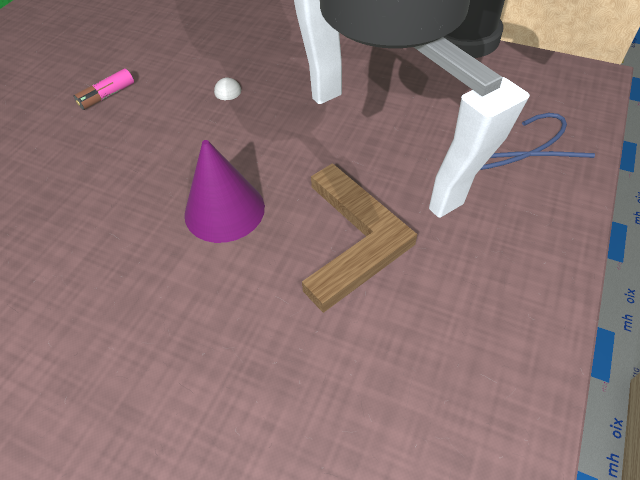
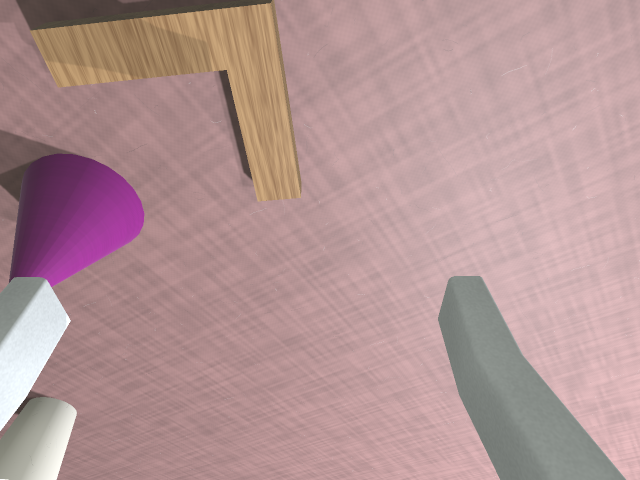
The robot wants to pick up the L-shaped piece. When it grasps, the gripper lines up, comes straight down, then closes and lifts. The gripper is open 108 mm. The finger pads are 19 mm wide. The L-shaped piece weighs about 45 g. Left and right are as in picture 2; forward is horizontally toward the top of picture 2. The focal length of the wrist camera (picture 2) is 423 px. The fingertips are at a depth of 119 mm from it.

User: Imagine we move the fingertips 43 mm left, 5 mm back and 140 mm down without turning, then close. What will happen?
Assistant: It's held firmly, and lifts cleanly.

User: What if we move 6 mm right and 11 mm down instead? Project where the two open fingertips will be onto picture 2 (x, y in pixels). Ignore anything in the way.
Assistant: [96, 274] and [454, 273]

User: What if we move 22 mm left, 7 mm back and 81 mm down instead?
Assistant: [103, 174] and [349, 173]

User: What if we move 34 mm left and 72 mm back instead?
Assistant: [46, 425] and [322, 425]

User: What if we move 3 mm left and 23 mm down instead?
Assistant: [82, 247] and [416, 246]
